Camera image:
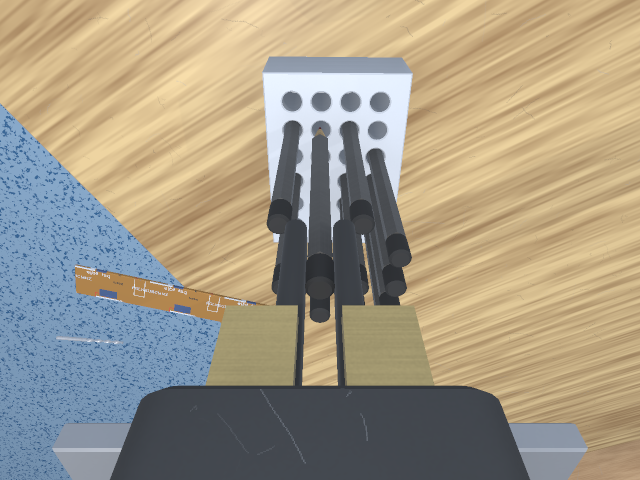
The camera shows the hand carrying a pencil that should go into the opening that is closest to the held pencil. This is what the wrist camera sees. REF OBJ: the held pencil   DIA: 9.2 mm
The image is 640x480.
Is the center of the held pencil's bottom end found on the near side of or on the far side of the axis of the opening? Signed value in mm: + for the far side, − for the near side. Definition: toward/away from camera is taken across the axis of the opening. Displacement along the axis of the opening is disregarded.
-3.1

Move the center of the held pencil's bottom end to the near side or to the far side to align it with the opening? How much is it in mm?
3.1 mm to the far side

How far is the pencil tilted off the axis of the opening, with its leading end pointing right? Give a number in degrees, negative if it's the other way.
-0.2

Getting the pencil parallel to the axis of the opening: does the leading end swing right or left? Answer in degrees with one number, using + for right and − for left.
0.2

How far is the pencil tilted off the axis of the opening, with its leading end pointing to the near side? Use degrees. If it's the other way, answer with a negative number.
0.1

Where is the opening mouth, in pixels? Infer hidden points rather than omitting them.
(321,130)

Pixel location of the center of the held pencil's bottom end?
(319,127)

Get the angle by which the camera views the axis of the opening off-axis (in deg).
20.7

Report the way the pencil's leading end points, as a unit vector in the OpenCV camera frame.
[0.00, -0.57, 0.82]

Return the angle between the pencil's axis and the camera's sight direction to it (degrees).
20.5

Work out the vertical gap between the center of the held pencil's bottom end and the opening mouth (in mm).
4.1

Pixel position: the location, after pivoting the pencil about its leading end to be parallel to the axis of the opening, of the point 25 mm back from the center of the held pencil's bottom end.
(319,145)

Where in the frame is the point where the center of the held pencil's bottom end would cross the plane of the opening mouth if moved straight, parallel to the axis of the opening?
(320,125)
